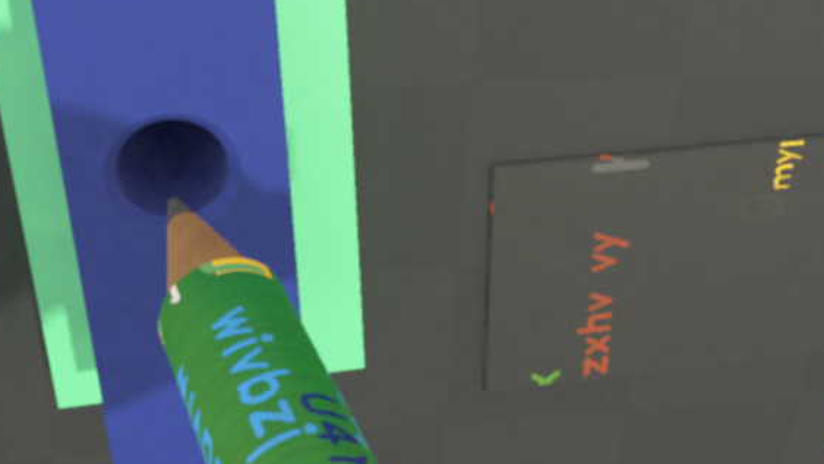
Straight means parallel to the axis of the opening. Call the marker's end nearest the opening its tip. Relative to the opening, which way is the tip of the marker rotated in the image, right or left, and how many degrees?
Left, 12 degrees

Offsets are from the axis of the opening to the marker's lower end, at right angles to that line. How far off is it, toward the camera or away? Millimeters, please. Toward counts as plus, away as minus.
-1.3 mm

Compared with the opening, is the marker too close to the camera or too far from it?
Too far
